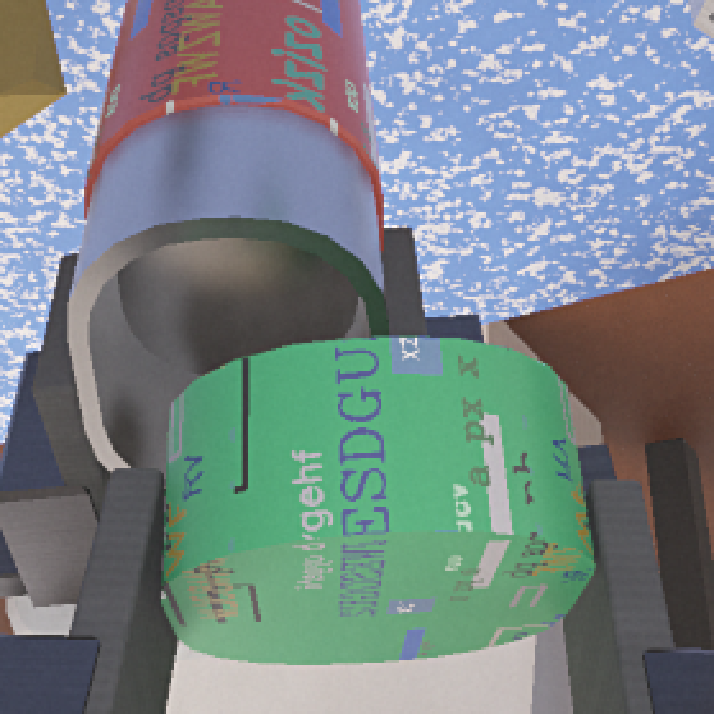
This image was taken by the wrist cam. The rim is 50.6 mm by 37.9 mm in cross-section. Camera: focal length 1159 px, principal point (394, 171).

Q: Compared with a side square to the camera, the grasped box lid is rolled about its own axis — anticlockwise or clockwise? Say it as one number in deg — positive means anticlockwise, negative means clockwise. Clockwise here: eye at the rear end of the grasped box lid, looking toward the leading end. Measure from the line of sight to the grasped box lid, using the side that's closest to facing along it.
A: -3

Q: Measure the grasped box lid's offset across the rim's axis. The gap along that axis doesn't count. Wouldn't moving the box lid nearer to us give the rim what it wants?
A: No

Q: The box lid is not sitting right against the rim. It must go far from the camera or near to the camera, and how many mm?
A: Far from the camera, by 2 mm.

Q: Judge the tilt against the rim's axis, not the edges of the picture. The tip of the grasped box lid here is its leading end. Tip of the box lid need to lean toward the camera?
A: No

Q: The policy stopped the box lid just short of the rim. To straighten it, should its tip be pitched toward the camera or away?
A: Its tip should be pitched away from the camera.

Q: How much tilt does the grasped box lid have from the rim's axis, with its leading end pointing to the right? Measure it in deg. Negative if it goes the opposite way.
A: 0

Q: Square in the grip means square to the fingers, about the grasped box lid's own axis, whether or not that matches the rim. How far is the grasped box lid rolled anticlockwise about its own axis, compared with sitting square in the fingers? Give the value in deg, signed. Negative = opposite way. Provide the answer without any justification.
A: -2

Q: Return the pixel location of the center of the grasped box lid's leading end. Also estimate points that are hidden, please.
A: (367, 441)

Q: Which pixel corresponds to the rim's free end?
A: (233, 379)

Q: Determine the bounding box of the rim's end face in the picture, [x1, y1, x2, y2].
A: [68, 216, 388, 511]

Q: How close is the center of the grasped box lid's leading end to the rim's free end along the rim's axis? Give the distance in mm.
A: 12 mm

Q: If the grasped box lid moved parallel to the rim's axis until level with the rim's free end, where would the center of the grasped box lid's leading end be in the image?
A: (361, 364)
